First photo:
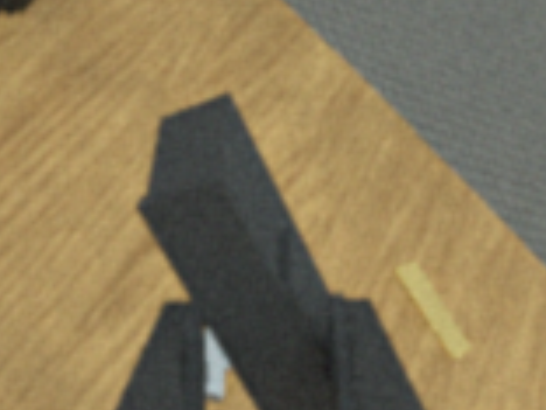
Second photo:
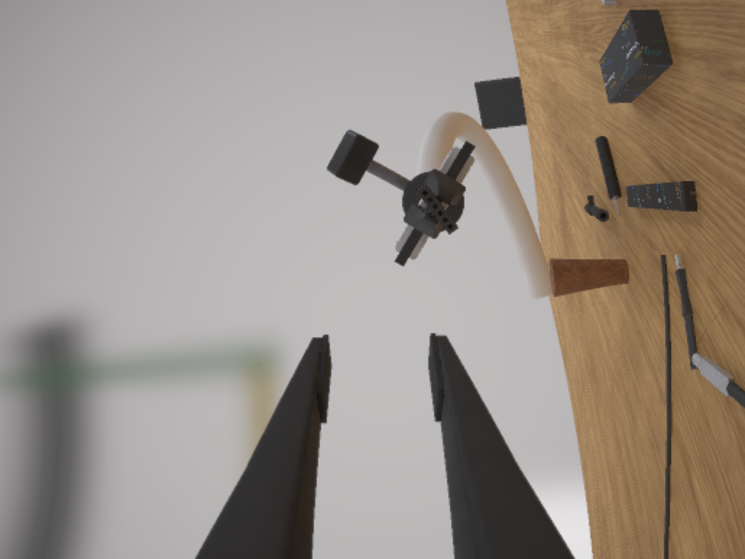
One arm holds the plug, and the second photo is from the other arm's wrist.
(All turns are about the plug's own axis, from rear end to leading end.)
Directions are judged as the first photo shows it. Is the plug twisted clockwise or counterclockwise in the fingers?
Counterclockwise

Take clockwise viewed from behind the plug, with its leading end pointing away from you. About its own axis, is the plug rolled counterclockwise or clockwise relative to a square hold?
Counterclockwise

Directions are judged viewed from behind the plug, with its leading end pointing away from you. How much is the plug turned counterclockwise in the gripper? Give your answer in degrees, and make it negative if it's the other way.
23

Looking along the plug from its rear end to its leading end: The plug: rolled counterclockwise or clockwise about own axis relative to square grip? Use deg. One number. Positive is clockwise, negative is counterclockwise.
-23
